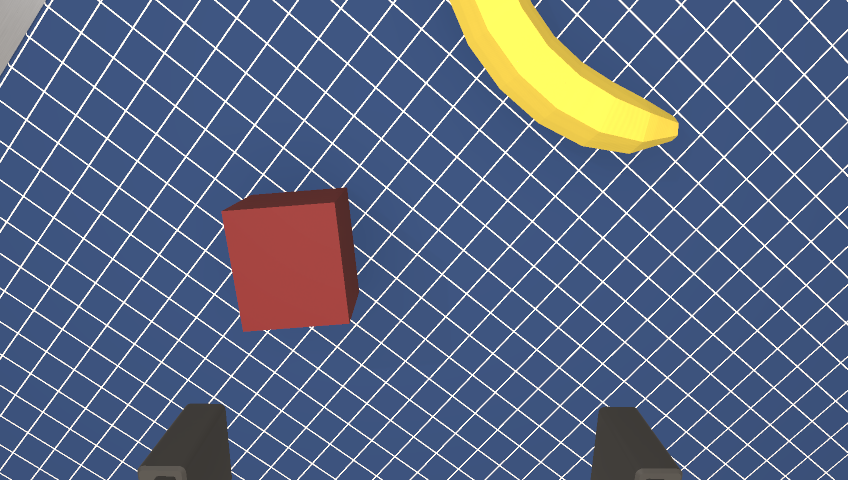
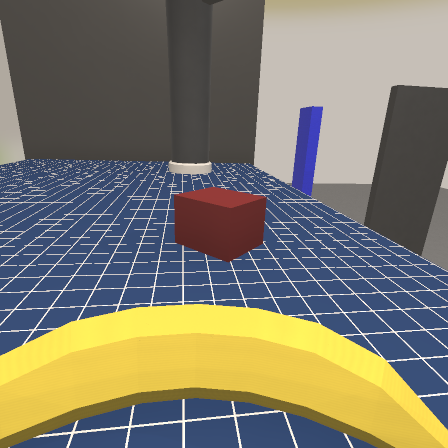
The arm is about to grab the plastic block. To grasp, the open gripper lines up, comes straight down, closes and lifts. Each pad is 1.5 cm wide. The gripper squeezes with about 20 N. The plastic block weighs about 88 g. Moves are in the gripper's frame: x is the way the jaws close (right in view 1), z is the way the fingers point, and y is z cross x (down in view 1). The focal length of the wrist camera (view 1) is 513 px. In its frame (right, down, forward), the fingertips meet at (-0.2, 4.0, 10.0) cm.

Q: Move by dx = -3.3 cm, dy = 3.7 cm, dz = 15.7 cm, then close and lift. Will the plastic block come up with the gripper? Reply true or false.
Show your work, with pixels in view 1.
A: Open fingertips: (280, 307) and (419, 308)
Their height above the table: 0.2 cm
Way in: a finger hits the plastic block at (255, 322).
Answer: false
